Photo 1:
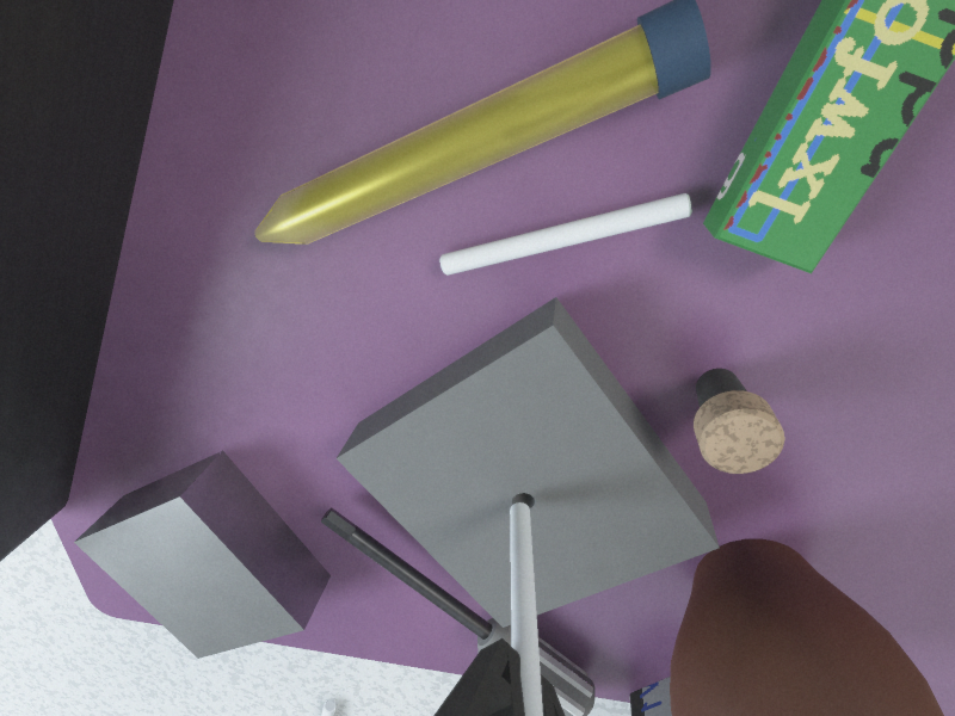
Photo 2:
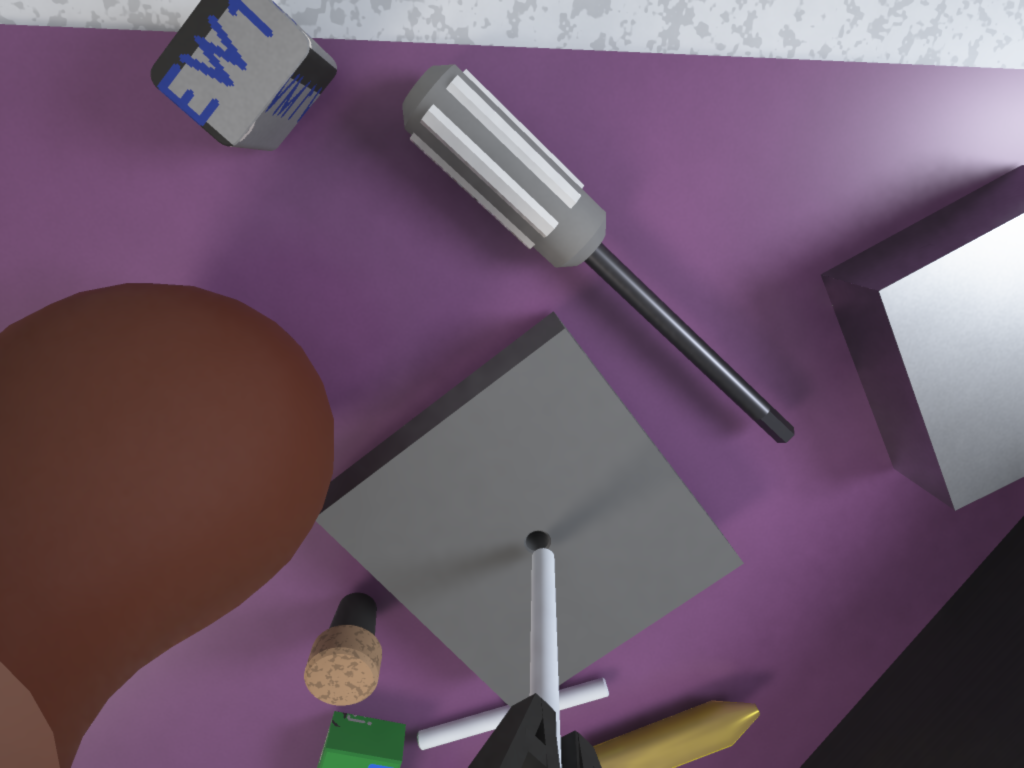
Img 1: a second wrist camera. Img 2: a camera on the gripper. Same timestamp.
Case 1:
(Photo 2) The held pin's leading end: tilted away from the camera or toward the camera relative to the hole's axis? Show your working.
If it were straight, the held pin would be seen about 35° from end-on
It's seen about 39° from end-on
Its back end leans 39 - 35 = 4° away from the camera, so its leading end points toward the camera
So: Toward

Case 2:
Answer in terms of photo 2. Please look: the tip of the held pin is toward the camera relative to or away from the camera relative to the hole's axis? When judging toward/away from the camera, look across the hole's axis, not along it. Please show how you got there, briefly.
Photo 2: leading end at (543, 555), hole at (537, 542)
Photo 1: leading end at (519, 509), hole at (524, 502)
Let g be the gap along the axis, d the offset away from photo 2's camera, and s the offset to the right in photo 2
s ≈ 0.6 mm
In photo 2 it looks 3.3 mm out along the axis: 0.55 g + 0.83 d = 3.3
In photo 1 it looks 1.9 mm out along the axis: 0.67 g - 0.72 d + 0.19 s = 1.9
Solving: g = 4.1 mm, d = 1.3 mm
So: Away

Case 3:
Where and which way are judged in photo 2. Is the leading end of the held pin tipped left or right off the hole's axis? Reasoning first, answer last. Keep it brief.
Leading end at (543, 555)
30 mm back along its center line: (544, 660)
If it were straight, that would be at (563, 650)
The difference has a component of 21.0 px left
At about 5.4 px/mm, that's 21.0 / 5.4 = 3.9 mm
Its back end leans asin(3.9 / 30) = 7° that way, so its leading end points right
So: Right

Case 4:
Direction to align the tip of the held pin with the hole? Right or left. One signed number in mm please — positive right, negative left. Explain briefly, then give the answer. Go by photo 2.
Leading end at (543, 555), hole at (537, 542)
Gap along the axis ≈ 4.0 mm
Pushed straight in, it lands at (540, 545)
Its miss has a component of 2.6 px right
Scale that way ≈ 4.24 px/mm
Offset = 2.6 / 4.24 = 0.6 mm
So: -0.6
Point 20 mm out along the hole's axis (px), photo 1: (516, 561)
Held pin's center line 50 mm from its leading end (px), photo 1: (526, 692)
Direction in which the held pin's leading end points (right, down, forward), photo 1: [0.04, -0.40, 0.92]
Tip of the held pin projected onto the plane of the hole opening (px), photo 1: (521, 498)
